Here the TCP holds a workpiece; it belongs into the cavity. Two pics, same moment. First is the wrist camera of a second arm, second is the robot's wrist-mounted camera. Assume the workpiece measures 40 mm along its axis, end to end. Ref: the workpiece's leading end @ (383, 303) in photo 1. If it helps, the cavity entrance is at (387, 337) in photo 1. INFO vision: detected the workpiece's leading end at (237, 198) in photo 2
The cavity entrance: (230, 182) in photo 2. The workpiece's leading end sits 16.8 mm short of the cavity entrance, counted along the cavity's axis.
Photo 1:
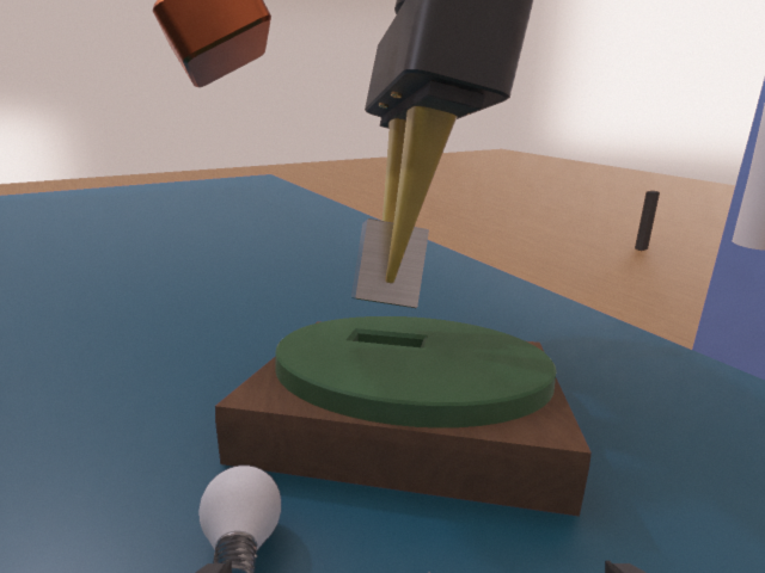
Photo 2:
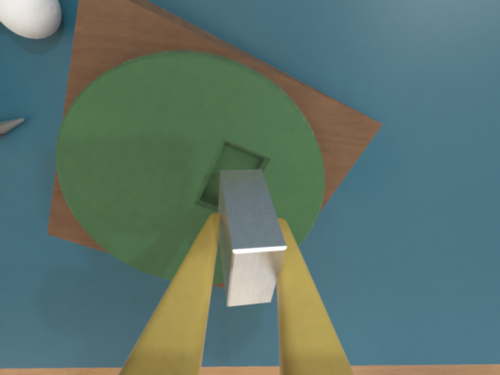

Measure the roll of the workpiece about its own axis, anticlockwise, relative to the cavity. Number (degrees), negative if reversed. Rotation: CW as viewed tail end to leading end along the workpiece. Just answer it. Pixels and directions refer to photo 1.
19

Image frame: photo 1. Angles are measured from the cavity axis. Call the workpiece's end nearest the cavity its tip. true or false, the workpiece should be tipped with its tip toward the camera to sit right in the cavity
false

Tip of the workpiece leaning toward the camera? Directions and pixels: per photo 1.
Yes

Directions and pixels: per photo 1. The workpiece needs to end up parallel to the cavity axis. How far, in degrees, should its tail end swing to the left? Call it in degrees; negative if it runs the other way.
6

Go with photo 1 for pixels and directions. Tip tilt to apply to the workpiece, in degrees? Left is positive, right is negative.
-6°

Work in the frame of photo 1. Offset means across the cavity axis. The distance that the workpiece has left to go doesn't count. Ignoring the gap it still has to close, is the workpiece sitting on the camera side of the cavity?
No

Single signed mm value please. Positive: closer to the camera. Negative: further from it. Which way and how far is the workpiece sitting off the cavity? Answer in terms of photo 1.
-3.5
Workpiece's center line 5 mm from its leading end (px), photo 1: (384, 293)
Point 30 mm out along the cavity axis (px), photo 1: (391, 279)
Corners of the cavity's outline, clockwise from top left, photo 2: (224, 143), (264, 160), (235, 215), (198, 202)
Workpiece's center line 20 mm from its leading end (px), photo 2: (245, 234)
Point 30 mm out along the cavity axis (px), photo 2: (225, 221)
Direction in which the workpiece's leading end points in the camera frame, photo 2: [-0.17, -0.64, 0.75]
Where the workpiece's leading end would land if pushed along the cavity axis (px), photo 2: (239, 178)
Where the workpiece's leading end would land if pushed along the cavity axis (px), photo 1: (381, 335)
